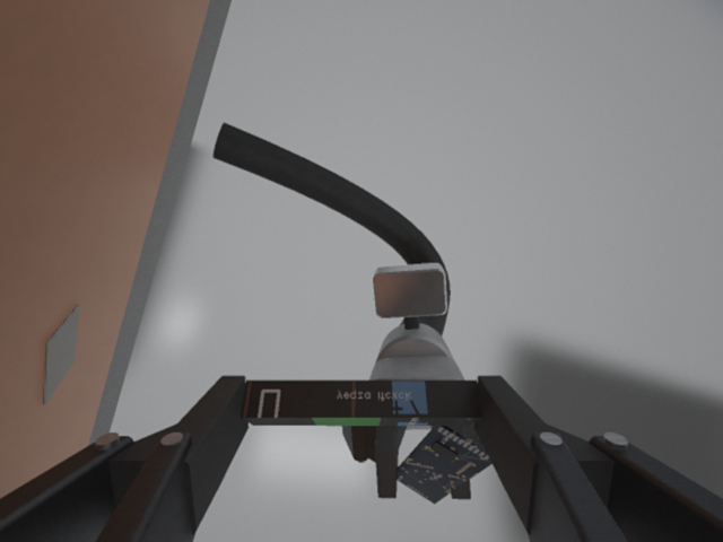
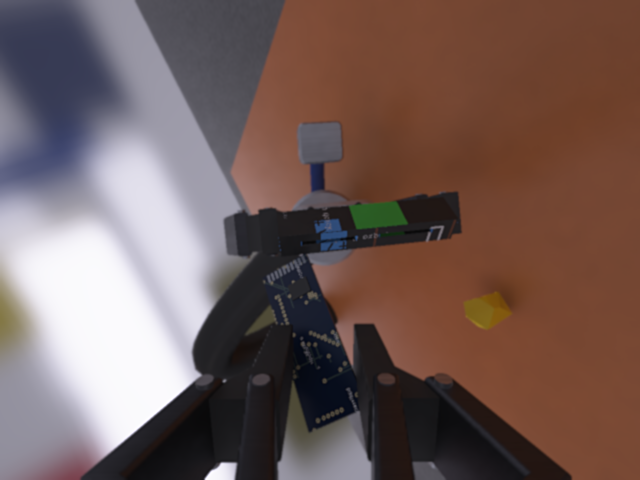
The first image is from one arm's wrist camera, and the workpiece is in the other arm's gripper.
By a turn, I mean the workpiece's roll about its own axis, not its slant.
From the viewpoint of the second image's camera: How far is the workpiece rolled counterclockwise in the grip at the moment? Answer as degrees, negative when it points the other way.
25

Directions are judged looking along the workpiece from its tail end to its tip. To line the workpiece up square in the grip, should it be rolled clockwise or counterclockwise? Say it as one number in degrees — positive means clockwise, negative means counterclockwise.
25

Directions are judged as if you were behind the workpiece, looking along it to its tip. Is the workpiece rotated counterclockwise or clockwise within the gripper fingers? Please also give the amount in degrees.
25 deg counterclockwise
